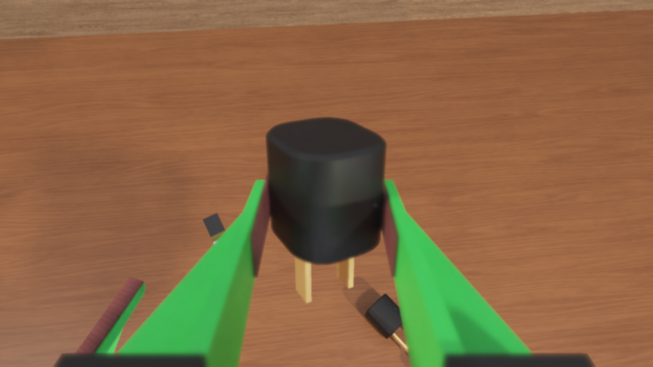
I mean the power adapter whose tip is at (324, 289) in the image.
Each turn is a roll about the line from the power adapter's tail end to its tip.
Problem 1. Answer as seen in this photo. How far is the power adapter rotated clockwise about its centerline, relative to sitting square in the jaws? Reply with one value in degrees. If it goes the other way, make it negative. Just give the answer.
-28
